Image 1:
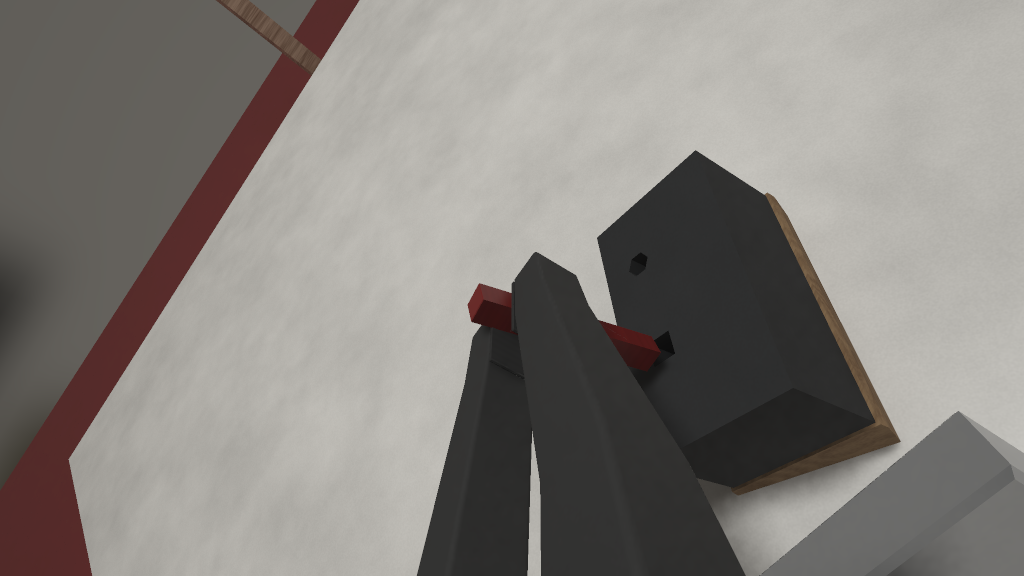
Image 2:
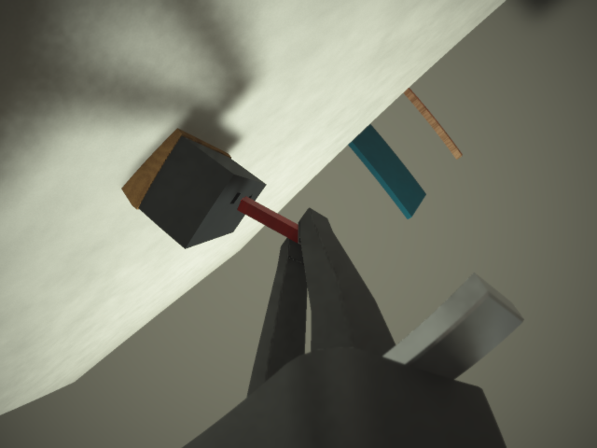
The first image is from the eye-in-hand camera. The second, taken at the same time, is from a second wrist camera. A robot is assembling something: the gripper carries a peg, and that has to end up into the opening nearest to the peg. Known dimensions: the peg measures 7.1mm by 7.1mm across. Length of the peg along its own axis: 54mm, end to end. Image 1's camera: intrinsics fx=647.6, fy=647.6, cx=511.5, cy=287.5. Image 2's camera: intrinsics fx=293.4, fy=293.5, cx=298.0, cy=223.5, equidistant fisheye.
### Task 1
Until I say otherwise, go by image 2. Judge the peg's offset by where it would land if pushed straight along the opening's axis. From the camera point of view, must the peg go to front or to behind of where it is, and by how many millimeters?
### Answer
To behind, 3 mm
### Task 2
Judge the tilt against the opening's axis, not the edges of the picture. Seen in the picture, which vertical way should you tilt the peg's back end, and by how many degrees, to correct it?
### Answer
Down, 8°
